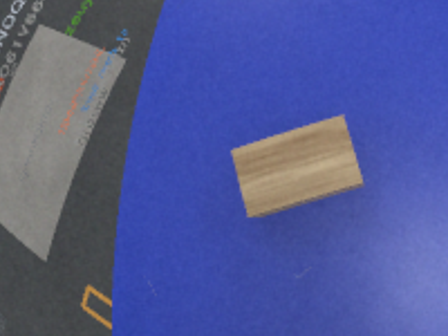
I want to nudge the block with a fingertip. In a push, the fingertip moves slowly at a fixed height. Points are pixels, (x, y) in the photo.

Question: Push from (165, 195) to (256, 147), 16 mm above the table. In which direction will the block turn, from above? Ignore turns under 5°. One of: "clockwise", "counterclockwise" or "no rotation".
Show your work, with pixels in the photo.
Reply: In the photo, it goes mostly right.
The center of mass is at (298, 168).
The push's line passes above the center of mass.
Pushing right, above the center of mass, turns it clockwise.
Answer: clockwise
